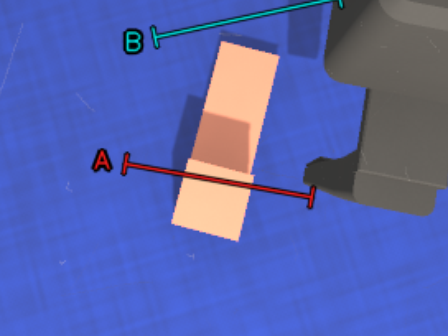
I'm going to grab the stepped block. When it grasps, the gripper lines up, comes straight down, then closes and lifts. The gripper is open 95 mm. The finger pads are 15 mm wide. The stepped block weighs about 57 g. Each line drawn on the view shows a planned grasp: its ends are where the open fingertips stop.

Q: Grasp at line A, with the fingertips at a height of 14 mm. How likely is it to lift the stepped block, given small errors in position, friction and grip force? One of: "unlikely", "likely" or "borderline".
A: likely
